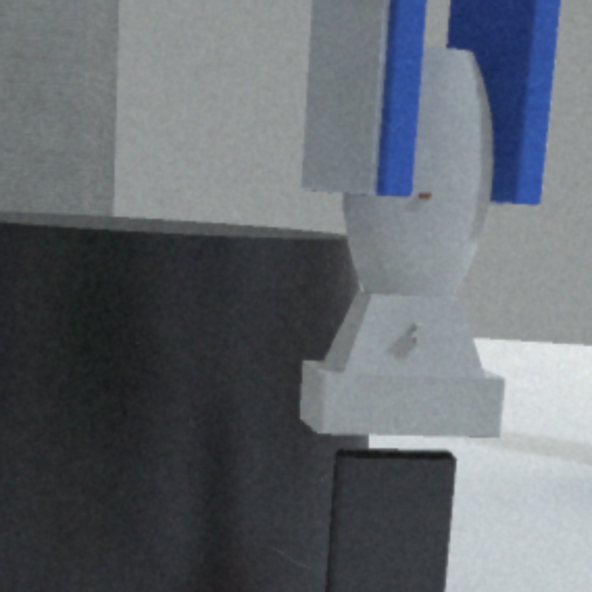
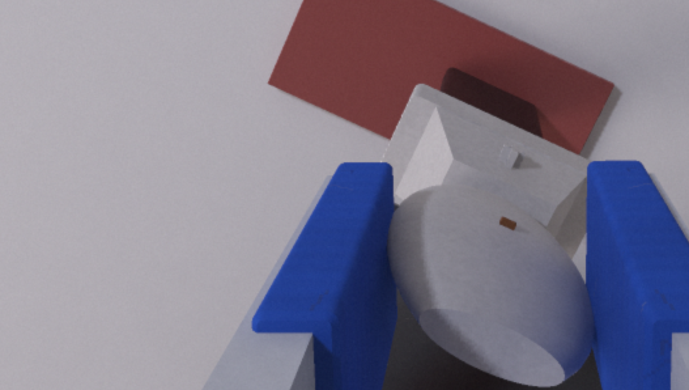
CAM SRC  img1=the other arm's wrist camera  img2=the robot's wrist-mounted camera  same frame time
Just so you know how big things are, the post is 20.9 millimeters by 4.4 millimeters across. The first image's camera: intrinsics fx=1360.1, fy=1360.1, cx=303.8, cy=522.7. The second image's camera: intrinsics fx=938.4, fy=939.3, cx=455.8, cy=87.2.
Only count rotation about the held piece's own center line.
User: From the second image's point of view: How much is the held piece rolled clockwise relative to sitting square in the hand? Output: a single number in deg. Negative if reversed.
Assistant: 26

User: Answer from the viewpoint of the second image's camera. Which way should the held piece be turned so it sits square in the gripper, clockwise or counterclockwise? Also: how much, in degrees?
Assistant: 26° counterclockwise

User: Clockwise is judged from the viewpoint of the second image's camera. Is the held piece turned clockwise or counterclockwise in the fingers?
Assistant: Clockwise
